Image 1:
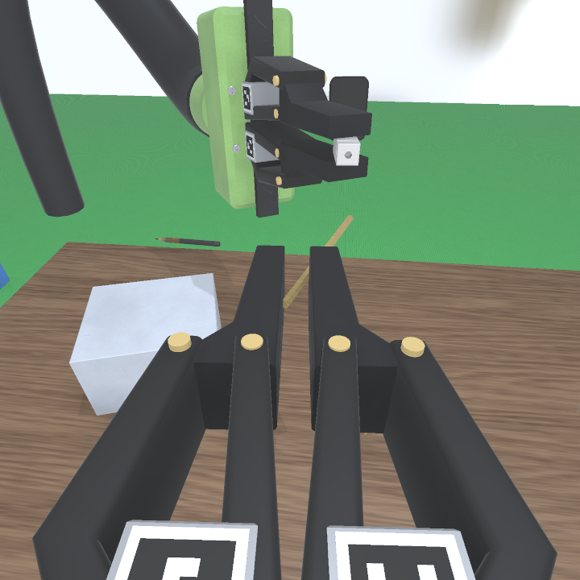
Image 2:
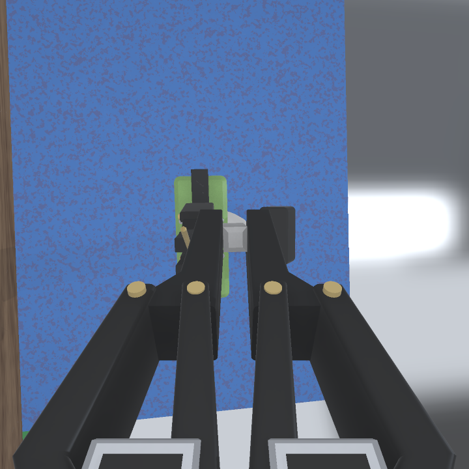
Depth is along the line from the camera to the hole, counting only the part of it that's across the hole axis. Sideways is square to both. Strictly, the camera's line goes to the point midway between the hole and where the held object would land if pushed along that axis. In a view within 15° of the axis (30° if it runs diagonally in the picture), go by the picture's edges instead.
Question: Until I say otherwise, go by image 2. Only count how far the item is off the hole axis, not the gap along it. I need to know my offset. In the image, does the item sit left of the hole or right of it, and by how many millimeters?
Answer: Left of it, 23.0 mm

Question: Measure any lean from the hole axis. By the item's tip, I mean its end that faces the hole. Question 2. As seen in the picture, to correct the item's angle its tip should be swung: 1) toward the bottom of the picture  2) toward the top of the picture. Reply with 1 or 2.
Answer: 1

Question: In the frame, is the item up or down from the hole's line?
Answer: It's up from the line in the frame.

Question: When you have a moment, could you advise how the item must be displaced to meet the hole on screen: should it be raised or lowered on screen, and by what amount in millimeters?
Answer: Lowered, 1.1 mm
